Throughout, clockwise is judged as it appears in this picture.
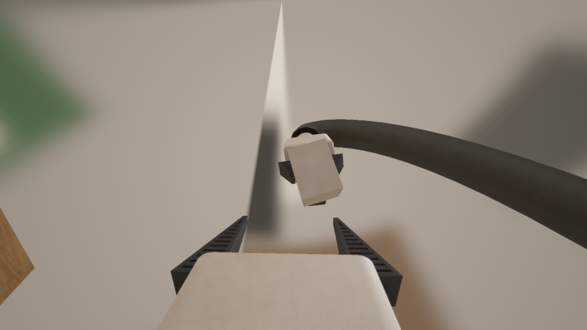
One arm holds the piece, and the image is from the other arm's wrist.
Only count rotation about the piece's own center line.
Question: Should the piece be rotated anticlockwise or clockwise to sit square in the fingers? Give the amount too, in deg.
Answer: 9° clockwise
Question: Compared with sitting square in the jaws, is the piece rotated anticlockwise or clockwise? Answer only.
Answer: Anticlockwise
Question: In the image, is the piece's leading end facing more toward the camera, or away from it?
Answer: Toward
